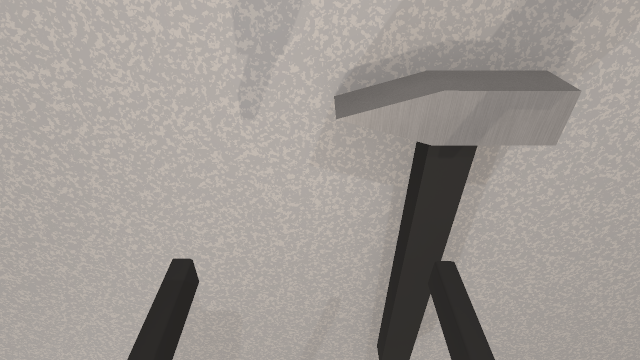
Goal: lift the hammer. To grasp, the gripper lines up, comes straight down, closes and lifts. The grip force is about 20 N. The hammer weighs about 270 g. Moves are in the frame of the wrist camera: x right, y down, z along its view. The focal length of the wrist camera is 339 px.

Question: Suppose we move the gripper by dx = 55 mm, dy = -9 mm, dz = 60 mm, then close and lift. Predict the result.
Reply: It's held firmly, and lifts cleanly.
